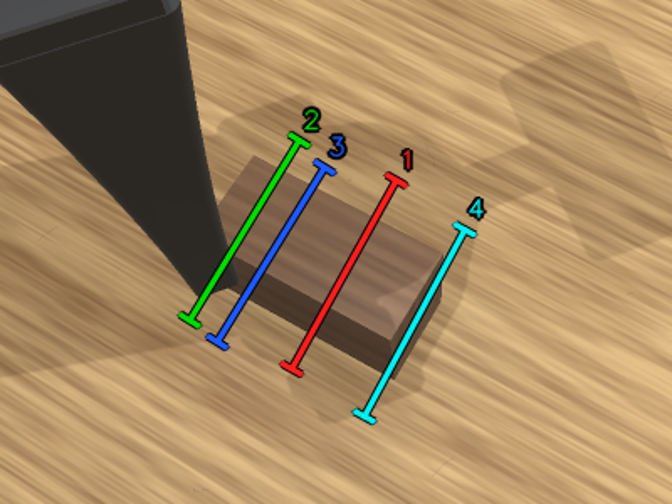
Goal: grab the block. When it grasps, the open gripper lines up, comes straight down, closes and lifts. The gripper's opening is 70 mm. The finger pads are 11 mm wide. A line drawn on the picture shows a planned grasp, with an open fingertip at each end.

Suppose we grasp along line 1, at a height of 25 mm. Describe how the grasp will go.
It's held firmly, and lifts cleanly.
